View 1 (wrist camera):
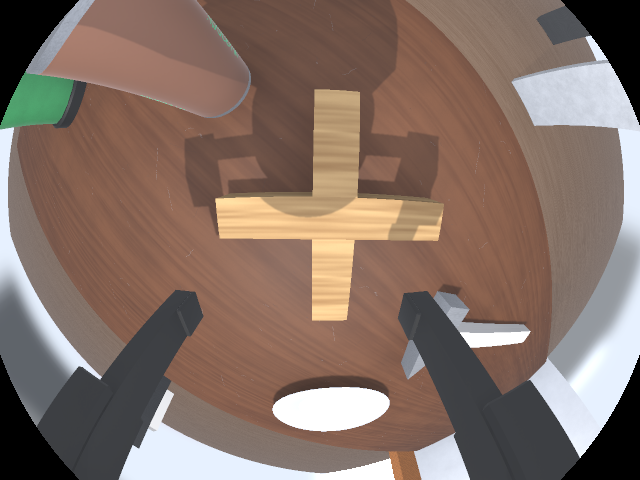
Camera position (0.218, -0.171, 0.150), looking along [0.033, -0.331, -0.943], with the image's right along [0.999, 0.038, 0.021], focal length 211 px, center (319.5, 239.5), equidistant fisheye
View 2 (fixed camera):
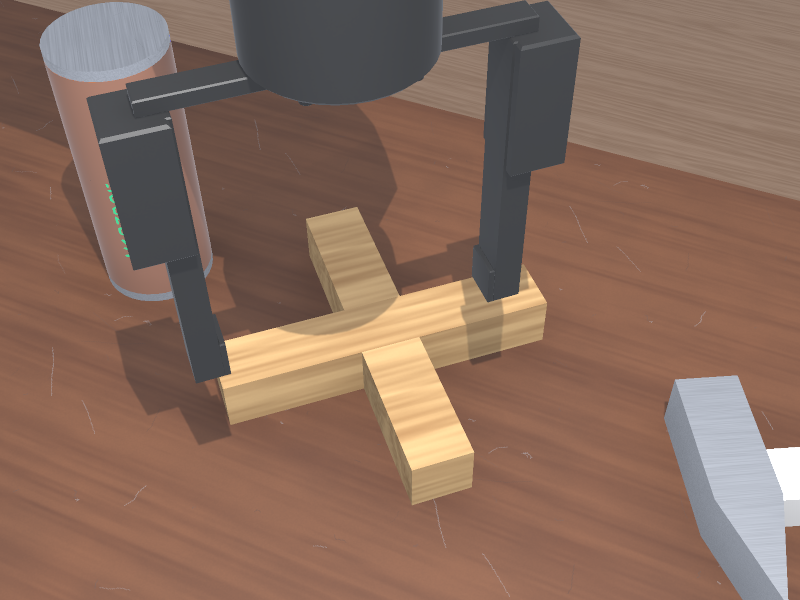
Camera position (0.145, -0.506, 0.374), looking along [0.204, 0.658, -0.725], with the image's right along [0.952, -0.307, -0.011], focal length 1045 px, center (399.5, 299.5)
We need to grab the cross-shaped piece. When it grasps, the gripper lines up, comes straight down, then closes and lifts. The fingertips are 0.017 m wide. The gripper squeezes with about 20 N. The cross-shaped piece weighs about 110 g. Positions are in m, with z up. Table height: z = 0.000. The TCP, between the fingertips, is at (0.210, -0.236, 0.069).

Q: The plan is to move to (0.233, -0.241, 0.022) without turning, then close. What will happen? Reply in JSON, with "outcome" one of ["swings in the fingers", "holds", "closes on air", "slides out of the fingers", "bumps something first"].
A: {"outcome": "holds"}
